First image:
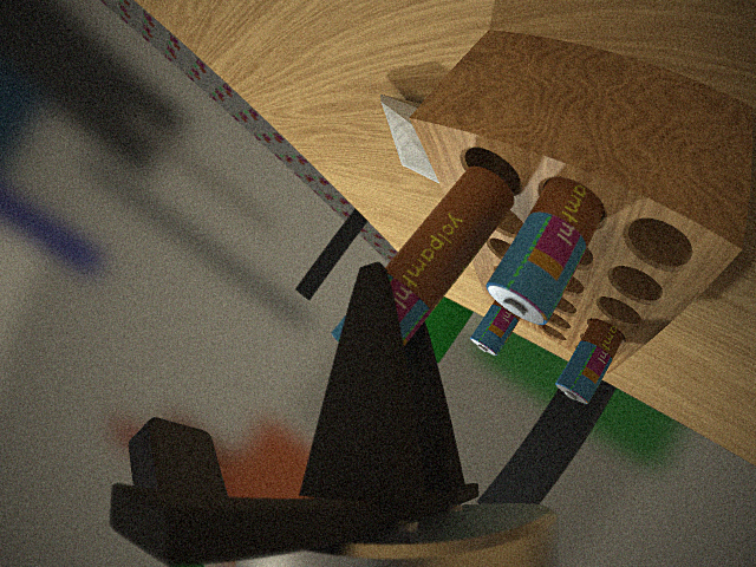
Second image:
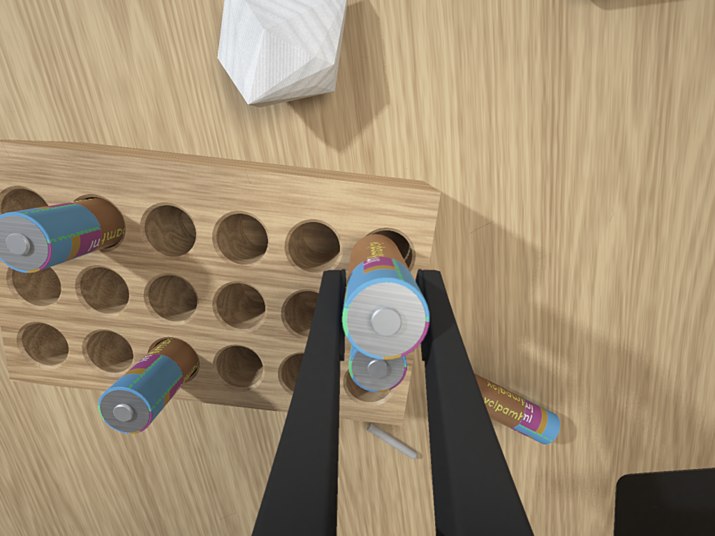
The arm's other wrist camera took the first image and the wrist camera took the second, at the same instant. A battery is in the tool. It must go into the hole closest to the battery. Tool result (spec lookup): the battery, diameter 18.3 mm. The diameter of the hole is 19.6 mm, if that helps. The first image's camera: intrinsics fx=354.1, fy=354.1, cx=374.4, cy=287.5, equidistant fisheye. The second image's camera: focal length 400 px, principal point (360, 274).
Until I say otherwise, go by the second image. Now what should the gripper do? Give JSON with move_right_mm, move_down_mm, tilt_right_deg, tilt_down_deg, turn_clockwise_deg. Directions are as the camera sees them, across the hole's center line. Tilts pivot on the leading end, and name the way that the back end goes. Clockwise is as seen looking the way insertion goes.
{"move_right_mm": 4.1, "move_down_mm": -0.2, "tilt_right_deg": -2, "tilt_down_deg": 3, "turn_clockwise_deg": 0}
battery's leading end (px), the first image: (490, 187)
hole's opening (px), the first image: (490, 172)
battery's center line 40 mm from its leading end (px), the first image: (411, 285)
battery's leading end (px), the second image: (375, 258)
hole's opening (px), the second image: (386, 256)
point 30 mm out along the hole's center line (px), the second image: (388, 281)
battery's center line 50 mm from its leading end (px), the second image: (382, 299)
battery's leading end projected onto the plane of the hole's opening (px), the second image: (375, 257)
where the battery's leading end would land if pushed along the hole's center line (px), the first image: (494, 181)
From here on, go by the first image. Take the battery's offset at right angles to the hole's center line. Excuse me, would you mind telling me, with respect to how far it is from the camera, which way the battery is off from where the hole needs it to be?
Too far from the camera
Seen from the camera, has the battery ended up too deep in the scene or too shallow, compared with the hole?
Too deep
